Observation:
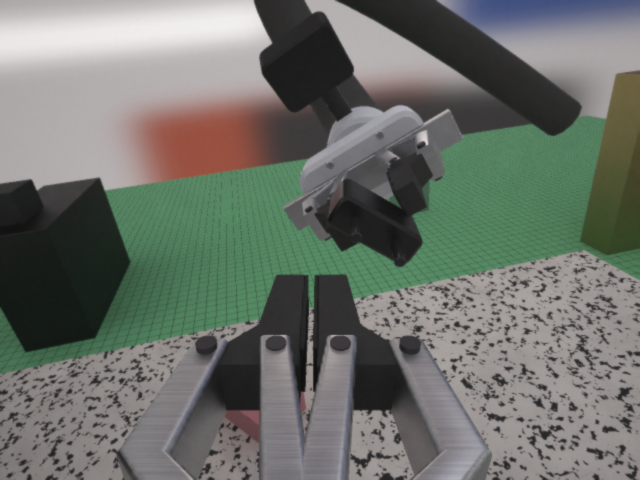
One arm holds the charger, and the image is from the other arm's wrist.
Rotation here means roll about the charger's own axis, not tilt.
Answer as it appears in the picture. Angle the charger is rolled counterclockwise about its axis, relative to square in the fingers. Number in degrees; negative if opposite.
28

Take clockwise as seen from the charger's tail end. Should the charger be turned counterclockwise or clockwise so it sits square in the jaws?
Counterclockwise

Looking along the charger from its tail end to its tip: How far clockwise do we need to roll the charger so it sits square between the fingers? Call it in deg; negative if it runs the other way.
-28
